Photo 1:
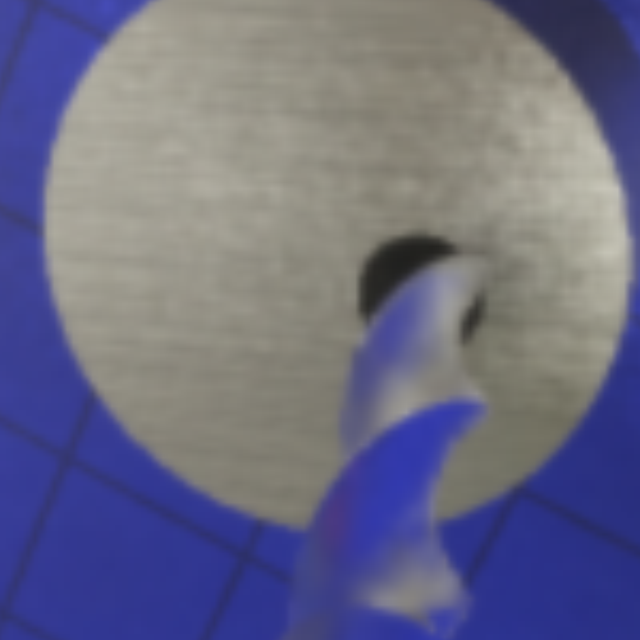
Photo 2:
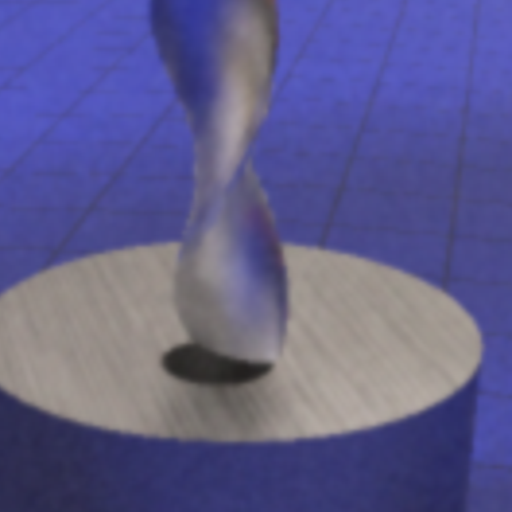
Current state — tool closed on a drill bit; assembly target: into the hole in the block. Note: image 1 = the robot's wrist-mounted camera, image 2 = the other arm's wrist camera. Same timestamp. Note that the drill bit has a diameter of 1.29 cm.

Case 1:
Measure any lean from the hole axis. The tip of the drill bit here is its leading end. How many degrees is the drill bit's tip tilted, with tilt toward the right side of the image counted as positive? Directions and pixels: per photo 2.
3.0°

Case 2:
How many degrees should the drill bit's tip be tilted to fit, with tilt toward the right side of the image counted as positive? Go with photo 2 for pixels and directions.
-3.0°

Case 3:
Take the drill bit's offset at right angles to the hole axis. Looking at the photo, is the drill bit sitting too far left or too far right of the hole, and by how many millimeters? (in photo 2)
Too far right, 1.8 mm

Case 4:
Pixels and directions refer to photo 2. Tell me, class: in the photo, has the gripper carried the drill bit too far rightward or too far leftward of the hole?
It has carried it too far rightward.

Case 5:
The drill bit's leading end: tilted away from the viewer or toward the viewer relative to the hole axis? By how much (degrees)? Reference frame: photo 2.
8.9 deg away

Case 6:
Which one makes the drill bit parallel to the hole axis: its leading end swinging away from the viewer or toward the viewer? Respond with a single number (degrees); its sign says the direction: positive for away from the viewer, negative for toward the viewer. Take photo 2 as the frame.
-8.9
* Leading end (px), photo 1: (435, 296)
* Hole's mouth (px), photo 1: (420, 297)
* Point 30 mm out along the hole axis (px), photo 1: (346, 397)
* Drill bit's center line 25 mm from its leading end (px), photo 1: (415, 405)
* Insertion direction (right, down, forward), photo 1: [0.13, -0.26, 0.96]
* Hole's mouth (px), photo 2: (217, 361)
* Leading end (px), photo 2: (233, 341)
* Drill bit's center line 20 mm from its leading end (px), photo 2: (224, 183)
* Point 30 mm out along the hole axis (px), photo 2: (217, 108)
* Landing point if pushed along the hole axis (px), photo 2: (233, 368)
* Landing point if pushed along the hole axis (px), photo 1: (442, 286)

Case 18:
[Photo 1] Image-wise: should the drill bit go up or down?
Down

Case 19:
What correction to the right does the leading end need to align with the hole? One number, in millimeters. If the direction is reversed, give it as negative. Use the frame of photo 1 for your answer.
-2.3

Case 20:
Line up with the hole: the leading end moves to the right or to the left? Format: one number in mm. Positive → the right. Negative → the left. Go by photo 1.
-2.3
